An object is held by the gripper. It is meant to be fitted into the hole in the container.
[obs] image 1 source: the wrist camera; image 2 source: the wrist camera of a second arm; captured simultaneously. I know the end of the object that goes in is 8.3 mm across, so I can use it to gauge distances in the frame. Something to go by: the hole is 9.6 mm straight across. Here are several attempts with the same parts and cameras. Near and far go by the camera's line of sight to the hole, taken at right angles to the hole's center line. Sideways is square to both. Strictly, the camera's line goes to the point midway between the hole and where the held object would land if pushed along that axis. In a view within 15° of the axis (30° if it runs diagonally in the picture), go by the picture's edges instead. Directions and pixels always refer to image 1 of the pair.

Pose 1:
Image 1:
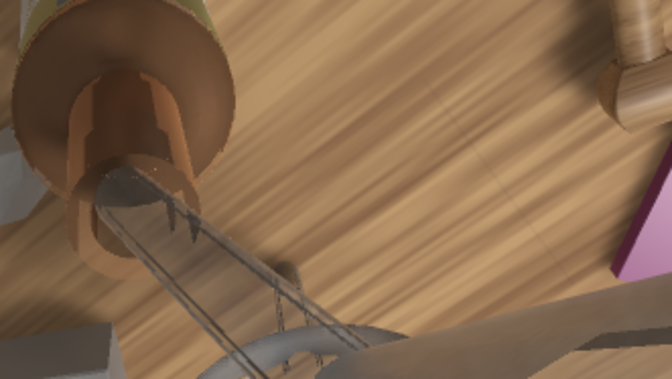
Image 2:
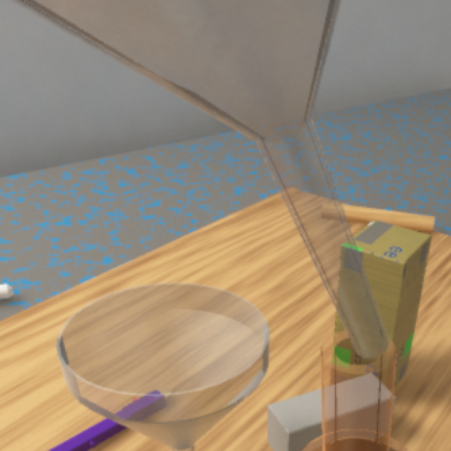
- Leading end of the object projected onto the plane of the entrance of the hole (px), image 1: (122, 183)

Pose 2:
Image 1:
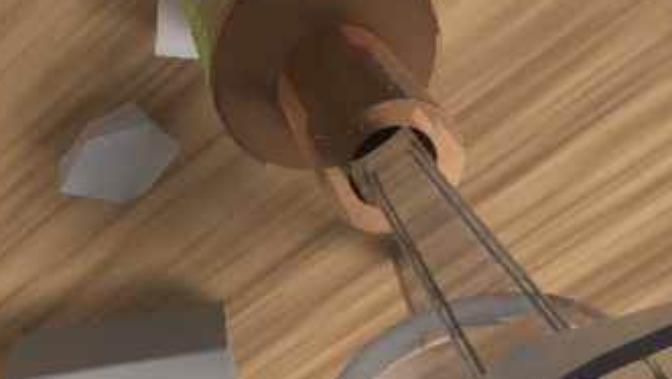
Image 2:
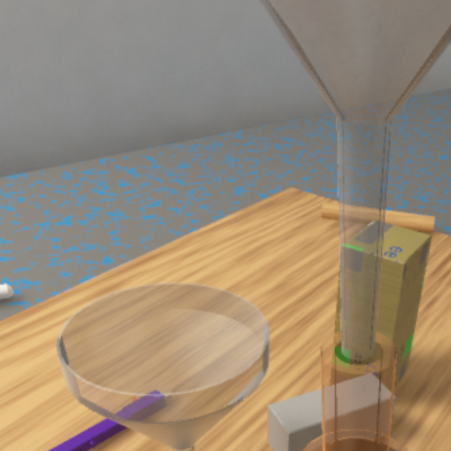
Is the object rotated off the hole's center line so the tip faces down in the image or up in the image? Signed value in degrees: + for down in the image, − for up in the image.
0
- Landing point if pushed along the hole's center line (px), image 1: (394, 167)

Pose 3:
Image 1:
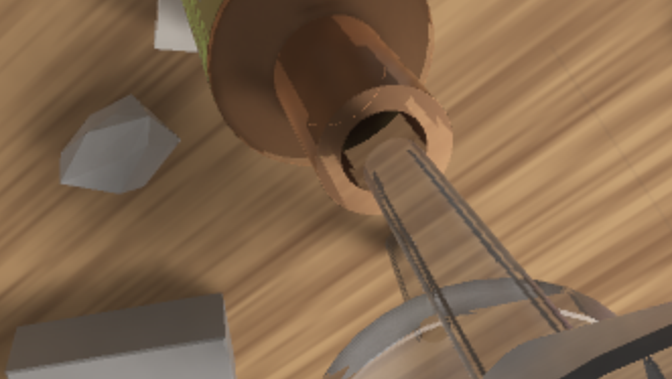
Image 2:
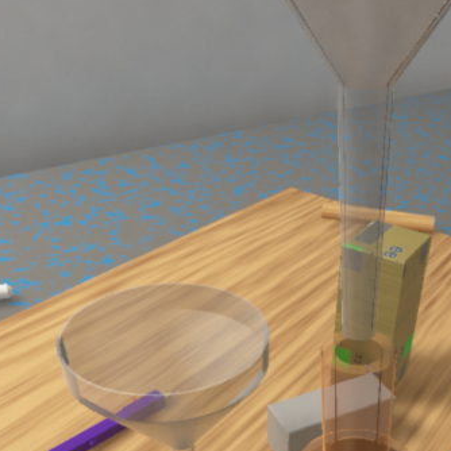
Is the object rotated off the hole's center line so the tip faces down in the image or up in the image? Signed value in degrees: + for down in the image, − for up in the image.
0
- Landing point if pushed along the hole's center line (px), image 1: (384, 152)

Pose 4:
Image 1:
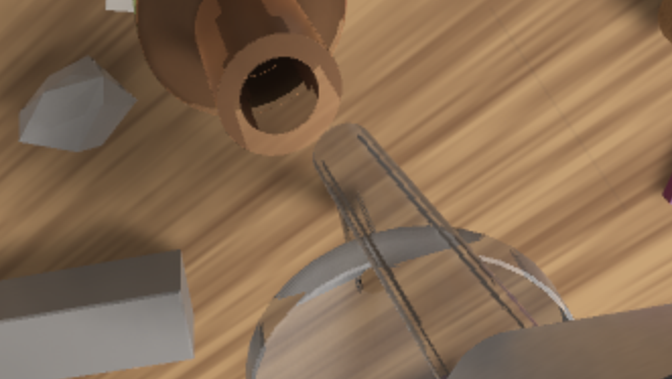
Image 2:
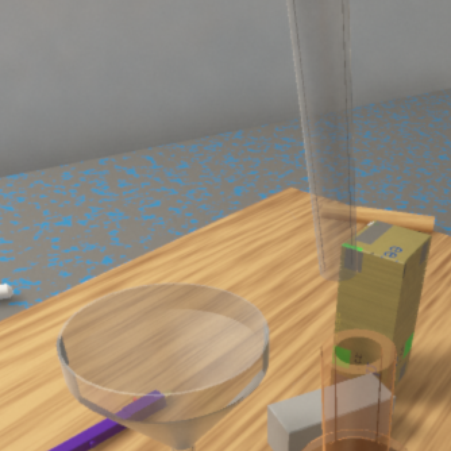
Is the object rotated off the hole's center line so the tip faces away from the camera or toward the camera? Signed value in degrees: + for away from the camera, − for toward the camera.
-2
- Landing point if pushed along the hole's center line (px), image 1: (313, 96)

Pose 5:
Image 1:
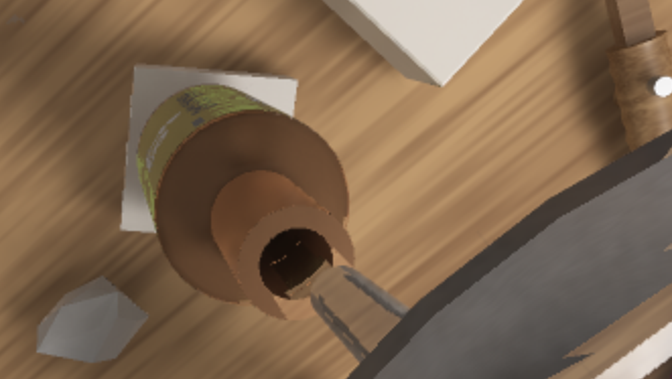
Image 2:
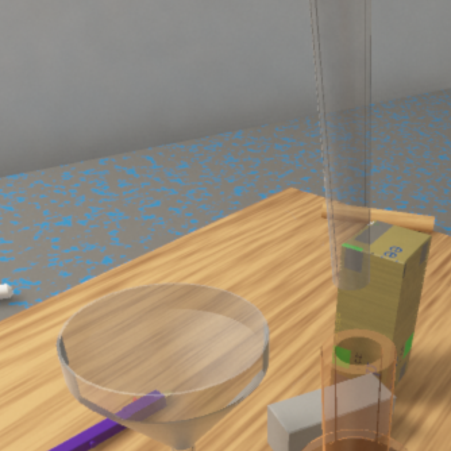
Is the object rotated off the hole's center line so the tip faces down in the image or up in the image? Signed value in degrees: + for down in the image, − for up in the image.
0
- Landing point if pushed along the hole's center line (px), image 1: (310, 261)

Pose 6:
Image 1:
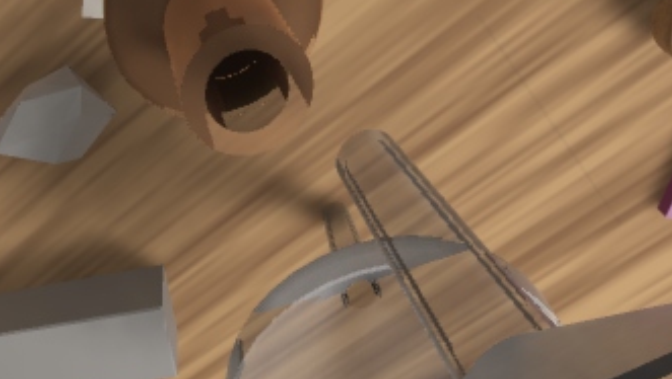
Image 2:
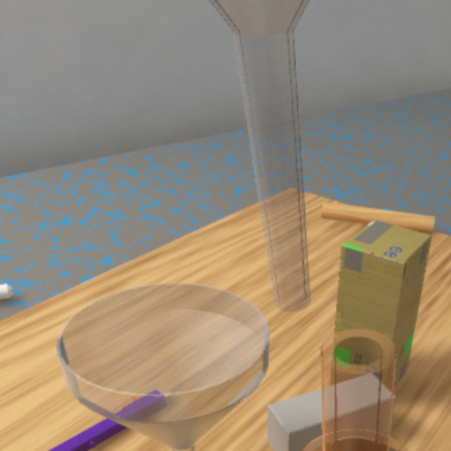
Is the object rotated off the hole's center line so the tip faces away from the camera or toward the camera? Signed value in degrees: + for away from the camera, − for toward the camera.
-2
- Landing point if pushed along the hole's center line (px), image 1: (345, 125)
